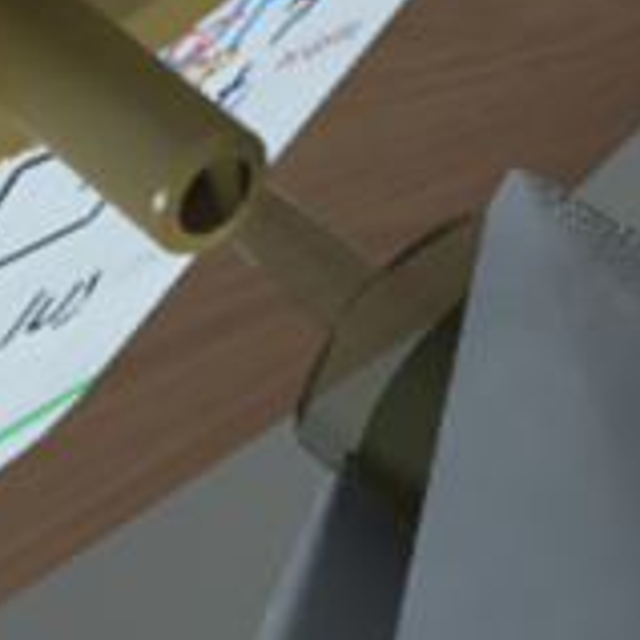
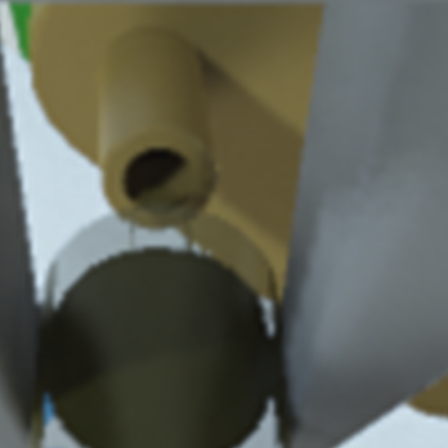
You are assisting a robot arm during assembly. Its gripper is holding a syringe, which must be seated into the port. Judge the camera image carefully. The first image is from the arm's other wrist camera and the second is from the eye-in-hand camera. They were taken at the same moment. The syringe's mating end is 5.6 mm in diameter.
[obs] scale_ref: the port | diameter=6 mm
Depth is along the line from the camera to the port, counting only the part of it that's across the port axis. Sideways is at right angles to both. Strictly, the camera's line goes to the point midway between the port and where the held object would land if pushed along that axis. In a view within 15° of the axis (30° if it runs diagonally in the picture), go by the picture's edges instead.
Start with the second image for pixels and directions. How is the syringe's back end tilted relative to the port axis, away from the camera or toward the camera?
Away

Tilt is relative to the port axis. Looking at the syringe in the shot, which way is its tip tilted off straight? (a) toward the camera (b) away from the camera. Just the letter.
a

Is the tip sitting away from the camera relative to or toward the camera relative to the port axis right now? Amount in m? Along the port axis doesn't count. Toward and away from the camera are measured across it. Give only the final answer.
Away, 0.0015 m

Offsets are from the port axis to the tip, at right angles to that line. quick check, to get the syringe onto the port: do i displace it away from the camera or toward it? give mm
toward the camera, 1.5 mm

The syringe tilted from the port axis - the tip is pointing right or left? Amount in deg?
Right, 3°

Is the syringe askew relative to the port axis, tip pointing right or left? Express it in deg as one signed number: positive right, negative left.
3
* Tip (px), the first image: (255, 217)
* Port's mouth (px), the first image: (215, 196)
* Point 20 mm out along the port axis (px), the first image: (433, 375)
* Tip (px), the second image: (160, 210)
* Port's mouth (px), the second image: (158, 180)
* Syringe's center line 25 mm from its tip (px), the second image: (160, 403)
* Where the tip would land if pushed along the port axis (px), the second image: (159, 196)
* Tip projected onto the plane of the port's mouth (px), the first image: (230, 196)

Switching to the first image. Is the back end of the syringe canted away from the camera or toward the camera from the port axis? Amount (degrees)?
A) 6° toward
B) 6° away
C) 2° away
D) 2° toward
B

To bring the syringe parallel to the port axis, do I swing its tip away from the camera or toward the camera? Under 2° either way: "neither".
Away
